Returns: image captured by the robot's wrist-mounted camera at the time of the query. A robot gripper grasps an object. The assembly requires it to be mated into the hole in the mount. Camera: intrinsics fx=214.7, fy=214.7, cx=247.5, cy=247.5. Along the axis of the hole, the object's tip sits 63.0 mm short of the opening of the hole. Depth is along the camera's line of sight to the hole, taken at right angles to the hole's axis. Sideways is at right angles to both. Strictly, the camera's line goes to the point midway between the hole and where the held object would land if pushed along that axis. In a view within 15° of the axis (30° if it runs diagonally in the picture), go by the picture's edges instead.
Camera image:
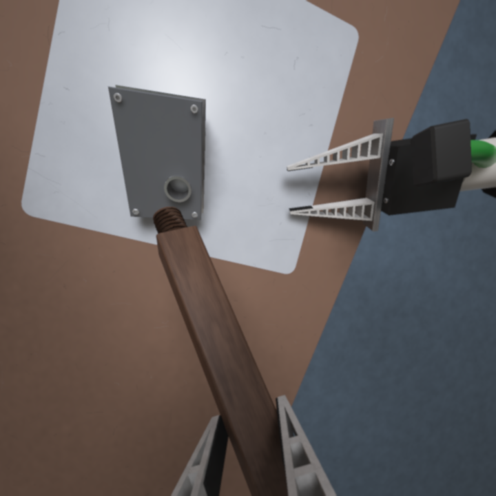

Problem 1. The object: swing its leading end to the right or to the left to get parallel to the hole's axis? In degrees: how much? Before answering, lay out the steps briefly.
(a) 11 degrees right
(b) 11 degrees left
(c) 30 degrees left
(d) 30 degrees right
Leading end at [167, 215]
50 mm back along its center line: [198, 293]
If it were straight, that would be at [145, 271]
The difference has a component of 61.2 px to the right
At about 2.45 px/mm, that's 61.2 / 2.45 = 25.0 mm
Its tail end leans asin(25.0 / 50) = 30° that way, so its leading end points to the left
Answer: d

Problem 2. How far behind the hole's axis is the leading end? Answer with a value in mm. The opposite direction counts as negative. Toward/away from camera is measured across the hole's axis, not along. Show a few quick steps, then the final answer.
Leading end at [167, 215], hole at [177, 189]
Gap along the axis ≈ 63.0 mm
Pushed straight in, it lands at [179, 183]
Its miss has a component of 6.1 px toward the viewer
Scale that way ≈ 1.18 px/mm
Offset = 6.1 / 1.18 = 5.2 mm
Answer: -5.2

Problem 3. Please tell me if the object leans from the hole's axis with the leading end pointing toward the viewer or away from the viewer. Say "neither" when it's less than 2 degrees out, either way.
toward

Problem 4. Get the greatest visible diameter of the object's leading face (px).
27

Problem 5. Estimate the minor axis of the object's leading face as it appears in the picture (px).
17

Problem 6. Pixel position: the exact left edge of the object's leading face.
[153, 215]

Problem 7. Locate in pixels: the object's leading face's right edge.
[179, 216]

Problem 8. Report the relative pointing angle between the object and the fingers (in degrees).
67

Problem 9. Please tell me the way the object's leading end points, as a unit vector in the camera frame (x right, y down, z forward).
[-0.45, -0.79, 0.41]

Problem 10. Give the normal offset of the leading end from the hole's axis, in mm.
5.2
